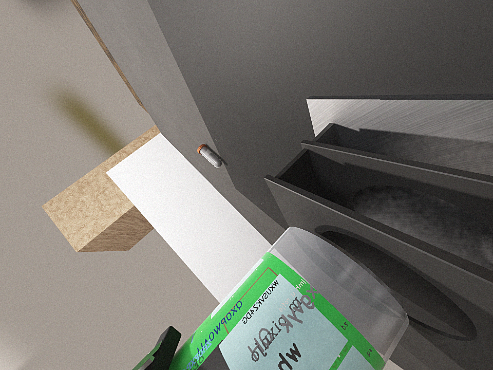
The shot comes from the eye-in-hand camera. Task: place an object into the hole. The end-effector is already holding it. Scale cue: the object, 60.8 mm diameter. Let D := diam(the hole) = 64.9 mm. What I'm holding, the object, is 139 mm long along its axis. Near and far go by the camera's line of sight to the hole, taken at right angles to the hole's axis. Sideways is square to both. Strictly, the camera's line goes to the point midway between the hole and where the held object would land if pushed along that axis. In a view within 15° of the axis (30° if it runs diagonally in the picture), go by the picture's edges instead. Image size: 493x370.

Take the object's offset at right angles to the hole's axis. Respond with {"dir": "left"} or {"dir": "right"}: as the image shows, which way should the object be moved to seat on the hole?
{"dir": "right"}

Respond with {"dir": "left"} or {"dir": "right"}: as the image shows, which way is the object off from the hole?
{"dir": "left"}

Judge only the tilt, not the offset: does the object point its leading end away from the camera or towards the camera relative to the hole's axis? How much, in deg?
0°

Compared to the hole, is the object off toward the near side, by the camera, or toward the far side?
Toward the near side, 6.9 mm.

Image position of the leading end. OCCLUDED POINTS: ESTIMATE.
(337, 268)

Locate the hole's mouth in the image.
(376, 282)

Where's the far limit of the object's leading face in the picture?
(333, 280)

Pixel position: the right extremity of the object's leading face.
(401, 318)

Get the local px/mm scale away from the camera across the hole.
0.6

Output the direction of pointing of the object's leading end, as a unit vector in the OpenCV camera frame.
[0.70, -0.66, 0.26]

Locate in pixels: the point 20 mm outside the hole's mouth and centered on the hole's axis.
(353, 316)

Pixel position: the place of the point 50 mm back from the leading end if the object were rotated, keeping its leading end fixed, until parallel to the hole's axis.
(270, 358)
